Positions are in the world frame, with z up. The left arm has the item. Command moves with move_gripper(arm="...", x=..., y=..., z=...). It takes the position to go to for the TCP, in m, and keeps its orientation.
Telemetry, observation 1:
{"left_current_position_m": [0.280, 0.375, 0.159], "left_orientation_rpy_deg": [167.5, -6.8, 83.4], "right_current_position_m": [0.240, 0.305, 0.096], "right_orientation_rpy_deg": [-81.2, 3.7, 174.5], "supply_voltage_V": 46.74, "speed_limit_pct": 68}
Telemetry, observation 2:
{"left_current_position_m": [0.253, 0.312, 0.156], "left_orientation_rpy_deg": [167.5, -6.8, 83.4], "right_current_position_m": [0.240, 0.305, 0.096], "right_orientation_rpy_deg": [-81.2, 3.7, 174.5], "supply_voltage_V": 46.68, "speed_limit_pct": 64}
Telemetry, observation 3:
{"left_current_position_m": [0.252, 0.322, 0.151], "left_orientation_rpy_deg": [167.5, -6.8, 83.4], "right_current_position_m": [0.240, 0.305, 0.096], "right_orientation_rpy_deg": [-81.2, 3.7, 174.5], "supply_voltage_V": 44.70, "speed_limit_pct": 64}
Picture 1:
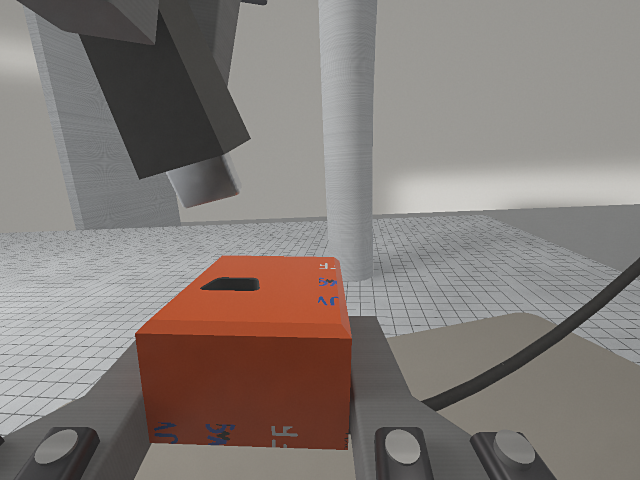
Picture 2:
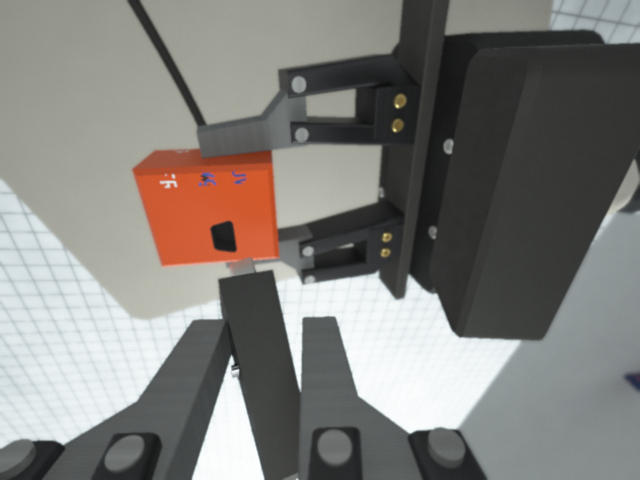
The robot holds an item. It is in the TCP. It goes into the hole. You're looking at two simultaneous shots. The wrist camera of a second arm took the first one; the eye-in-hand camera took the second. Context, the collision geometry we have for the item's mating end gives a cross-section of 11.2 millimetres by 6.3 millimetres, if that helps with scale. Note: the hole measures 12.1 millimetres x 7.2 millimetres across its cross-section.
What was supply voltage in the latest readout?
44.70 V
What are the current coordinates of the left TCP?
[0.252, 0.322, 0.151]
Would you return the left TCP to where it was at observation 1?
move_gripper(arm="left", x=0.280, y=0.375, z=0.159)
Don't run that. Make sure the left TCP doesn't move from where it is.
move_gripper(arm="left", x=0.252, y=0.322, z=0.151)
